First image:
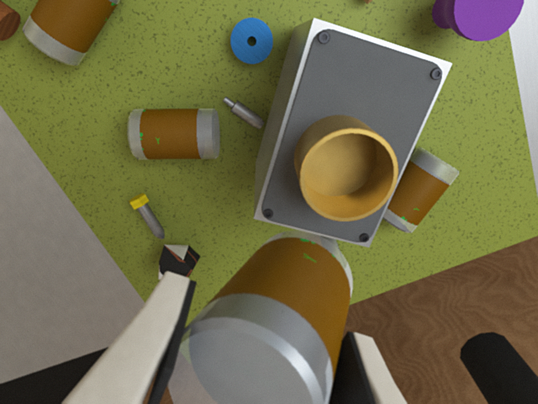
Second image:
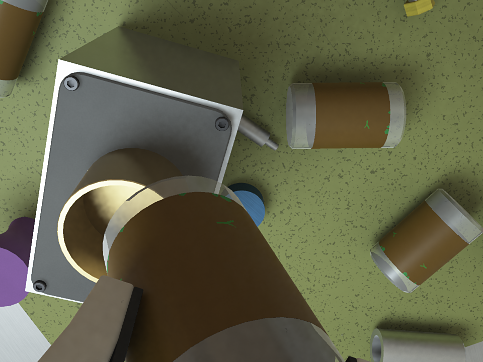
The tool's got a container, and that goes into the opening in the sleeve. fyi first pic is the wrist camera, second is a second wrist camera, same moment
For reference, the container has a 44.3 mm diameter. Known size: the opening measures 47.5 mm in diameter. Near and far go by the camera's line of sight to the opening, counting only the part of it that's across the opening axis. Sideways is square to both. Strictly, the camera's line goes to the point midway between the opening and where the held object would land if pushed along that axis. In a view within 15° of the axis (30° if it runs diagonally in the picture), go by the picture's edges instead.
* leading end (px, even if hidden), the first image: (301, 277)
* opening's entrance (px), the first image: (349, 177)
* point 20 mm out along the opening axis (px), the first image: (358, 191)
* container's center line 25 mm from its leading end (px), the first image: (286, 305)
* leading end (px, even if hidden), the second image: (176, 235)
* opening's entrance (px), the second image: (120, 237)
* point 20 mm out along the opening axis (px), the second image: (110, 263)
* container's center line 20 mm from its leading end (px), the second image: (194, 278)
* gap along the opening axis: 49.2 mm
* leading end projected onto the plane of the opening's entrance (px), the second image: (188, 173)
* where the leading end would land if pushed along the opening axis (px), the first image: (292, 225)
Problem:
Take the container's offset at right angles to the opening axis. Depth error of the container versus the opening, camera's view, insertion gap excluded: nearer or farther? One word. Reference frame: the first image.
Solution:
farther
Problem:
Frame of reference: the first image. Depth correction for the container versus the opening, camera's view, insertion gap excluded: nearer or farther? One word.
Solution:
nearer
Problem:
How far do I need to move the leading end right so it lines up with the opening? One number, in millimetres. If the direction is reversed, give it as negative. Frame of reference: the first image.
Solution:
37.7
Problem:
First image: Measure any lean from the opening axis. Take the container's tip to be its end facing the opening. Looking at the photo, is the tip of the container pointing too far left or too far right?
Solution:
It's pointing too far right.
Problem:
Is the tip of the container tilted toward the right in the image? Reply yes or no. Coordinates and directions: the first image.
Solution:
yes
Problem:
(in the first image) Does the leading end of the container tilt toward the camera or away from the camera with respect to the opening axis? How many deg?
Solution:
away, 15°
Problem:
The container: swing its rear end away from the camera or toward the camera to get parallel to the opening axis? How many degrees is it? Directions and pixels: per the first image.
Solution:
away, 15°
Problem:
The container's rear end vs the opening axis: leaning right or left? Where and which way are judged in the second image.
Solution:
right
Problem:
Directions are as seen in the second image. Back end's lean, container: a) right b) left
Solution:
a
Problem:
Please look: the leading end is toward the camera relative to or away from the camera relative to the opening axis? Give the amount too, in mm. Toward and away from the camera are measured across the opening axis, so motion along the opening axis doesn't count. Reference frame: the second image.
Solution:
toward, 36.4 mm
